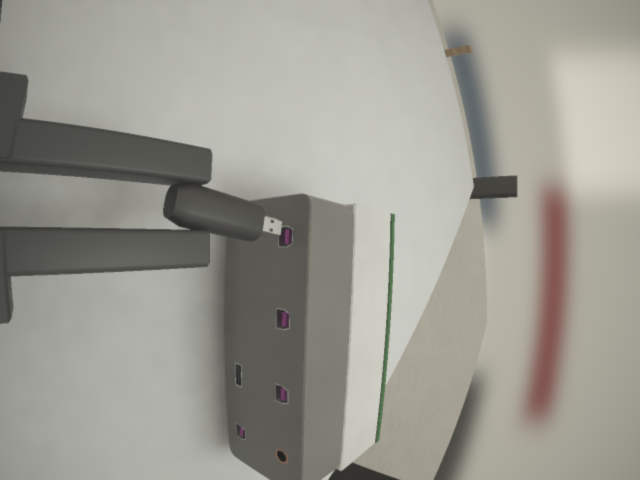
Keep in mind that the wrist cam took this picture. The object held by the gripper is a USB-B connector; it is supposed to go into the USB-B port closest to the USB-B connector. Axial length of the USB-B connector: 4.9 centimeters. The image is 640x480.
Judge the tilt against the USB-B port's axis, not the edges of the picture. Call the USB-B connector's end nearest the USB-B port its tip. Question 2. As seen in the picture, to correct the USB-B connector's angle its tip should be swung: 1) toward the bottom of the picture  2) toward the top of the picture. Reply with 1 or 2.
2
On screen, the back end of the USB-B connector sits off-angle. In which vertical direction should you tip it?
Down
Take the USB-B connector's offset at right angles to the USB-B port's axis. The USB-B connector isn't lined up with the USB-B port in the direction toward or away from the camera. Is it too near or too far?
Too near
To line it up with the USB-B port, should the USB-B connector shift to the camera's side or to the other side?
the other side
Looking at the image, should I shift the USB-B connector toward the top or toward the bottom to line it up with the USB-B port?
Shift it toward the bottom of the image.
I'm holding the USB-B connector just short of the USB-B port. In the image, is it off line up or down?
up
